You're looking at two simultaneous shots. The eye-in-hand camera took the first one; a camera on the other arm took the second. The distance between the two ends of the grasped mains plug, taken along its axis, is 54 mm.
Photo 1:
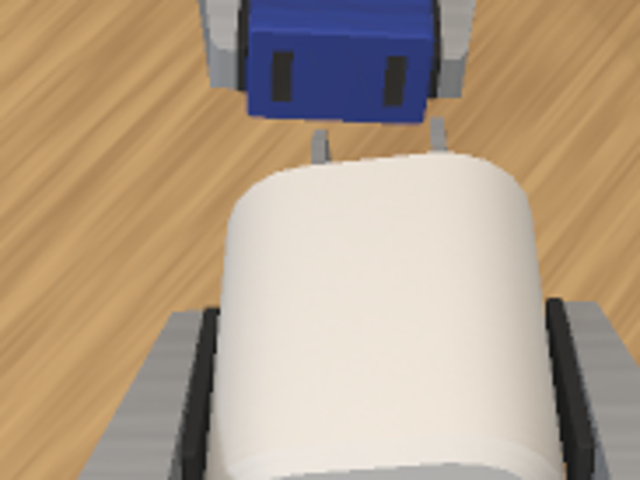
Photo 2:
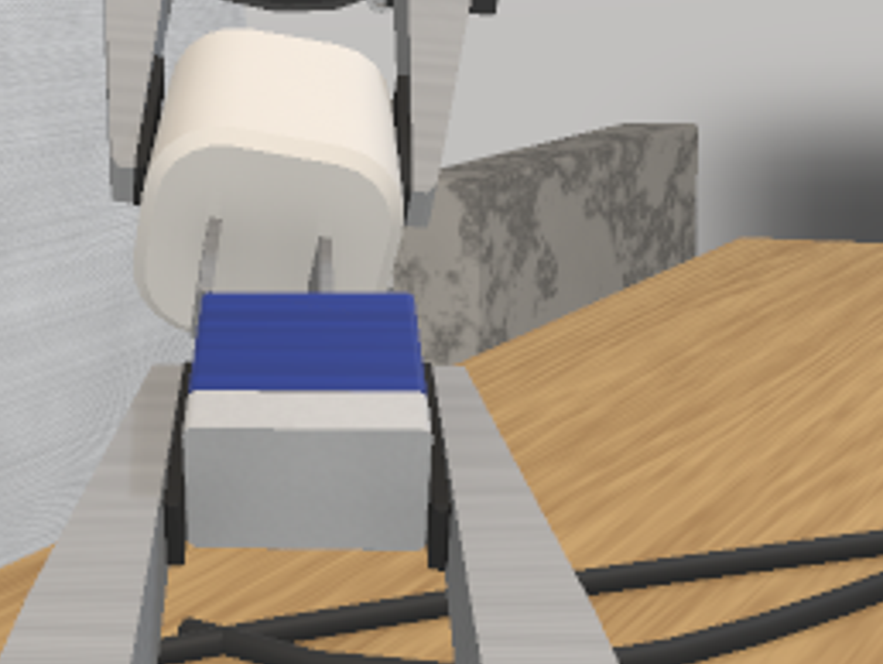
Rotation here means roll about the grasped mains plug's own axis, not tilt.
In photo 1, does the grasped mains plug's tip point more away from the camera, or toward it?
away
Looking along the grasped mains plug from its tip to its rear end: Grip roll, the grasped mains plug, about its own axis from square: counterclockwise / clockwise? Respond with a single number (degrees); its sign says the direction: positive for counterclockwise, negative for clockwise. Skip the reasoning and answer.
-5.6
